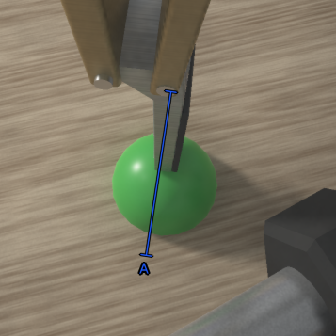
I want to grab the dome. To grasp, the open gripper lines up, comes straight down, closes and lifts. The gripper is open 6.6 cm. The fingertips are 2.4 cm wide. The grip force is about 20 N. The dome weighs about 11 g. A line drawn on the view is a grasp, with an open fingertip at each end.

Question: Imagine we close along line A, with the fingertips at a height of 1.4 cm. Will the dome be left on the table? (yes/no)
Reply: yes
